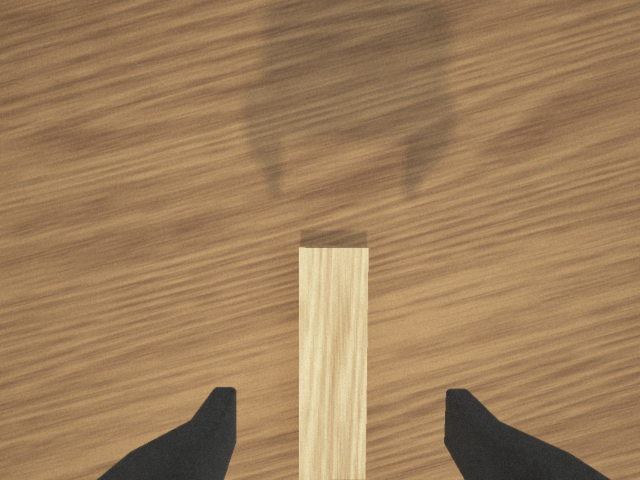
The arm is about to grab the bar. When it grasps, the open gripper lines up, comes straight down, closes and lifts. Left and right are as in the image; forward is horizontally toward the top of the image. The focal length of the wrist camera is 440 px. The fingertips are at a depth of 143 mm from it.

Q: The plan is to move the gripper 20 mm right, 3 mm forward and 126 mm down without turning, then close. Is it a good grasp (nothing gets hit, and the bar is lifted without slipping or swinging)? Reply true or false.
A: false

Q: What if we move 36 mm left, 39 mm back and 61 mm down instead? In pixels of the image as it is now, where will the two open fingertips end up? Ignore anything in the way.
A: (184, 433) and (329, 434)

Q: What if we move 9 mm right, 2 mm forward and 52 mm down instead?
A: (276, 356) and (430, 357)
